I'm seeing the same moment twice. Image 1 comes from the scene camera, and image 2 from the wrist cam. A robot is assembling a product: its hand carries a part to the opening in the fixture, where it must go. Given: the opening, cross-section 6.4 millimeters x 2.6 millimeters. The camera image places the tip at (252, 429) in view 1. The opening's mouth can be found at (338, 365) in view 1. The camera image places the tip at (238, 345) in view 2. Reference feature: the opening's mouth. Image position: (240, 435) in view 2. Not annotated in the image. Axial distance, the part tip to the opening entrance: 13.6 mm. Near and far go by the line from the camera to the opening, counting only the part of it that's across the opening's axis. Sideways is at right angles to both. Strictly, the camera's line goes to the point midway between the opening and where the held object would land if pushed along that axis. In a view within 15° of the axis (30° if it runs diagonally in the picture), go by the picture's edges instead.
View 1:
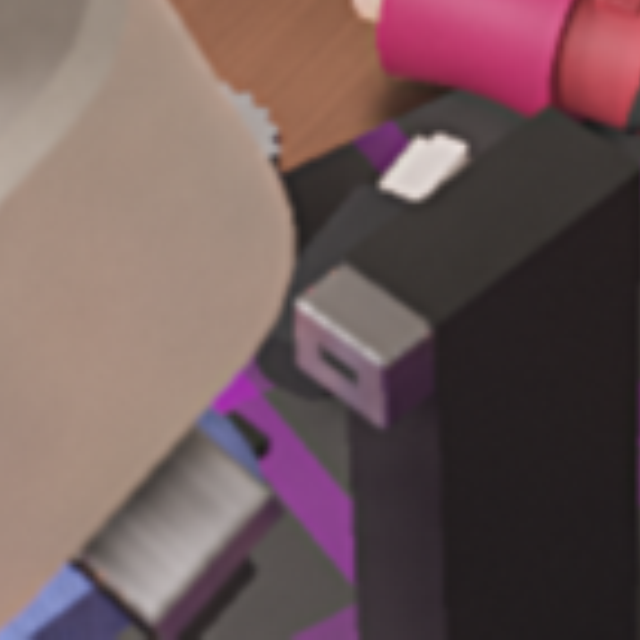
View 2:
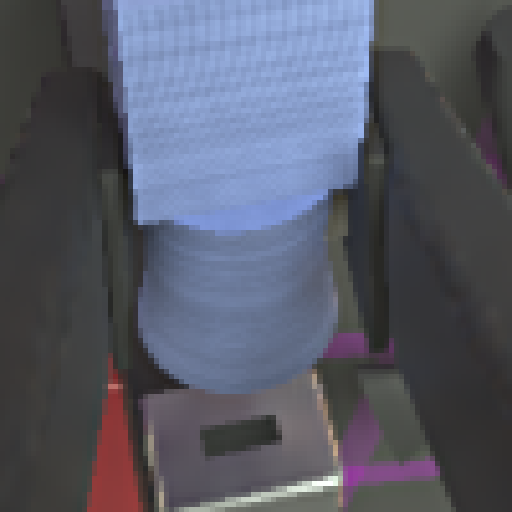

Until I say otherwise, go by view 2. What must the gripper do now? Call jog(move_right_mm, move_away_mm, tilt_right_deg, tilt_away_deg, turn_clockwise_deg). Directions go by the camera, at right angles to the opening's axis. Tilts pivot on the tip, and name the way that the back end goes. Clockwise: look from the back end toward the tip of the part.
jog(-0.1, 0.0, 0, 0, 0)
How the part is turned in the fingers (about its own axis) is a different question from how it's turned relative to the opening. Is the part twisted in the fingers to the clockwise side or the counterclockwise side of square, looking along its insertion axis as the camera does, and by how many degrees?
the counterclockwise side, 8 degrees
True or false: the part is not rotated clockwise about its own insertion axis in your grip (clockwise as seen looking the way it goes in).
True
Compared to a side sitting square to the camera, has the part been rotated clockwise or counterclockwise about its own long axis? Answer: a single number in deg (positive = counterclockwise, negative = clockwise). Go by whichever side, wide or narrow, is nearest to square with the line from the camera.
11
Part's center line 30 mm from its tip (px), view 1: (52, 581)
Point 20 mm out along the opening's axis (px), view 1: (211, 461)
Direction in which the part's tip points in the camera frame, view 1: [0.73, -0.40, 0.55]
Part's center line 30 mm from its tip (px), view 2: (232, 83)
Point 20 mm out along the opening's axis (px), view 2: (236, 296)
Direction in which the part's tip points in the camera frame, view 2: [0.02, 0.74, 0.67]
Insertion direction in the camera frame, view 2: [0.02, 0.74, 0.67]
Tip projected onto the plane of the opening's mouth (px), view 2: (241, 436)
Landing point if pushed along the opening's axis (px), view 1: (338, 365)
